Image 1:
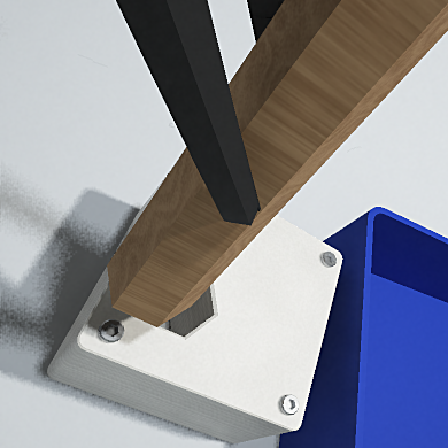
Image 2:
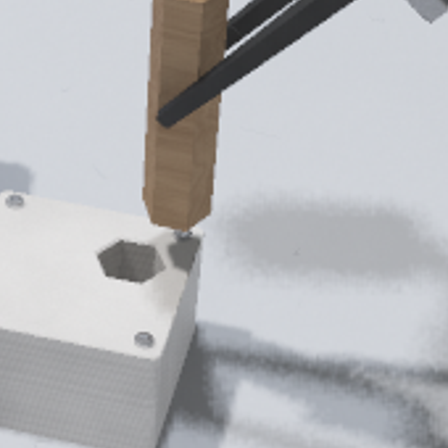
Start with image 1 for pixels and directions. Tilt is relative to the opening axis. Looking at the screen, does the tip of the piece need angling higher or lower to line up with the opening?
Higher

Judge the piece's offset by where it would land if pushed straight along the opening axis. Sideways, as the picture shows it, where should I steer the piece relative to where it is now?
Further right

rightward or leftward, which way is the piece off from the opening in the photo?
leftward

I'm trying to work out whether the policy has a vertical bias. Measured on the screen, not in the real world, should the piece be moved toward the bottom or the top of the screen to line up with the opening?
Top

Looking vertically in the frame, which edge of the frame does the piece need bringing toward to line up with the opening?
The top edge

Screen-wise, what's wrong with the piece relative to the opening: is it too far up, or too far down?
It's too far down on the screen.
